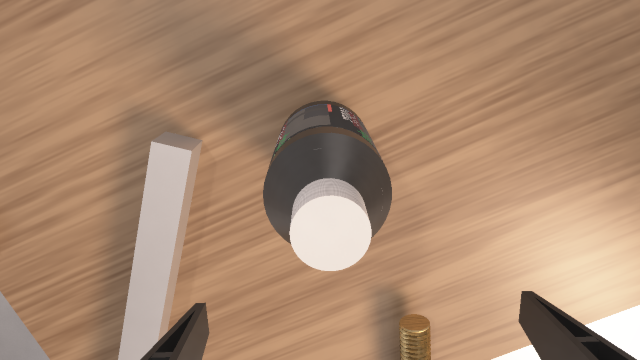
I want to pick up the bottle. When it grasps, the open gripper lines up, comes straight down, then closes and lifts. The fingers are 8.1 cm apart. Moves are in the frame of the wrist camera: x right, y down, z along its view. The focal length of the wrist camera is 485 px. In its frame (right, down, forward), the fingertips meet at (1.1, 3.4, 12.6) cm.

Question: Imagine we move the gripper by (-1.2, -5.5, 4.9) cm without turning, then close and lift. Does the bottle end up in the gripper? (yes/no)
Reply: no

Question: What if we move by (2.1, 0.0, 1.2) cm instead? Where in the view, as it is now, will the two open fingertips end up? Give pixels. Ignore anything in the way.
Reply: (291, 306) and (577, 295)

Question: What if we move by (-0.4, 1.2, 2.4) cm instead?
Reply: (212, 333) and (474, 323)

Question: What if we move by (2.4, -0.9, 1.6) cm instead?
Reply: (301, 272) and (578, 262)

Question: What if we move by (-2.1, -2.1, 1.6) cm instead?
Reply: (149, 231) and (426, 221)

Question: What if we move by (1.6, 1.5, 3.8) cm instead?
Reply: (279, 329) and (519, 320)

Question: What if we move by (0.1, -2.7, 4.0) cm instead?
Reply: (239, 206) and (476, 197)
